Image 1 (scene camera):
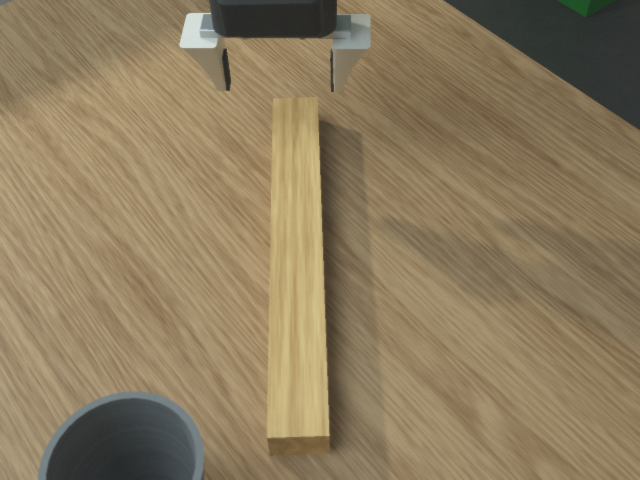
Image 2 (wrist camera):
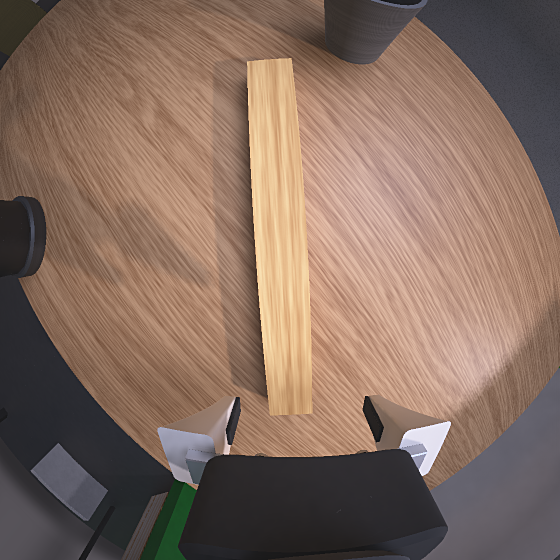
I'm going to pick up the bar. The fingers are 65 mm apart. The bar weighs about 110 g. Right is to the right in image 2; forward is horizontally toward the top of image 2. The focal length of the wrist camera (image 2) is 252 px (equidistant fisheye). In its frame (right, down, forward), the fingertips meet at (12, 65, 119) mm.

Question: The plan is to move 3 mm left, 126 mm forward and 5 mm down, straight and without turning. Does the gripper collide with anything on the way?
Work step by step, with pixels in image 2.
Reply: Path of the gripper's tip: (303, 405) to (299, 148)
Height above the table: 69 mm to 64 mm
Nothing is in the way.
Answer: No.

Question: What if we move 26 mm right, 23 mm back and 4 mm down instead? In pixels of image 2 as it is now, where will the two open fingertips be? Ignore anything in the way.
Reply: (289, 432) and (396, 424)

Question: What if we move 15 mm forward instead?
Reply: (238, 379) and (367, 378)
